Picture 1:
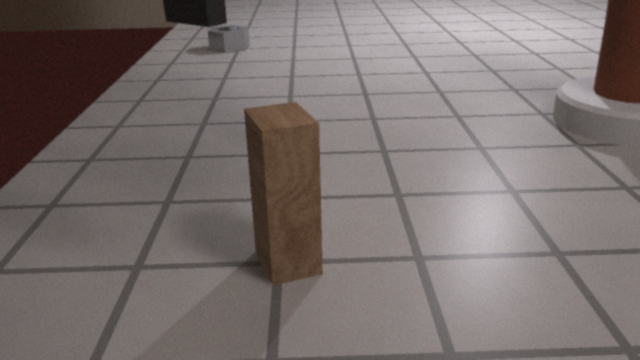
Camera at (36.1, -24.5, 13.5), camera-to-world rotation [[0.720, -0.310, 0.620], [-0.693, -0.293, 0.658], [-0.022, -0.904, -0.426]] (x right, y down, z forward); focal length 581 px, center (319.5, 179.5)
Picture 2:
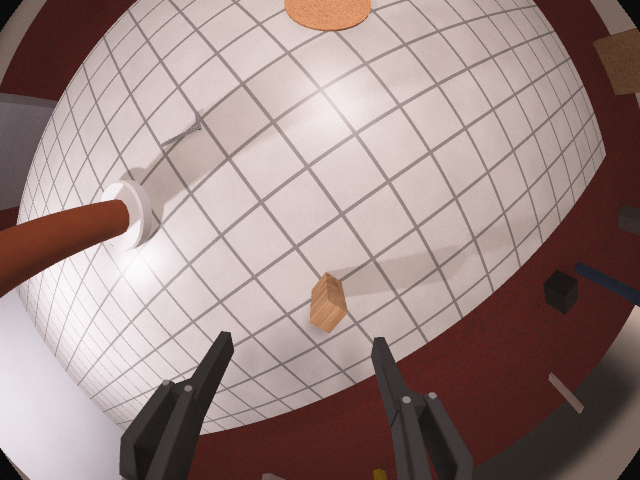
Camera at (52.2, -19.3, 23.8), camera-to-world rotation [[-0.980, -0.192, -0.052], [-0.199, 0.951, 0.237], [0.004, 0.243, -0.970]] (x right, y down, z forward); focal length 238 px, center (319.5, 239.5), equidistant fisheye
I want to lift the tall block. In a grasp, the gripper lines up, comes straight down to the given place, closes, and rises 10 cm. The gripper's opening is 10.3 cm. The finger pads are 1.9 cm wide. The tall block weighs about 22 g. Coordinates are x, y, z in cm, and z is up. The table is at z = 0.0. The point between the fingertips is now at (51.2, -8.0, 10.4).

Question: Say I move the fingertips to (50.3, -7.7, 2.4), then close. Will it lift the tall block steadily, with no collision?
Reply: Yes.
